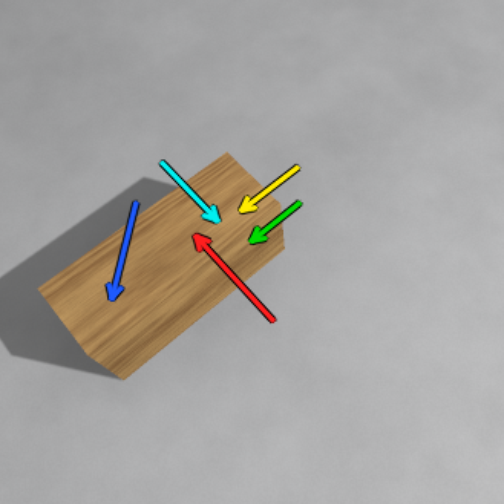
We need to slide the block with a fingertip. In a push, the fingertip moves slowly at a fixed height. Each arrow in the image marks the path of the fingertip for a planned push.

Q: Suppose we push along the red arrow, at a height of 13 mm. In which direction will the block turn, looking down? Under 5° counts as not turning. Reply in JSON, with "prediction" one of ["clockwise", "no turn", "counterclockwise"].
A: {"prediction": "counterclockwise"}
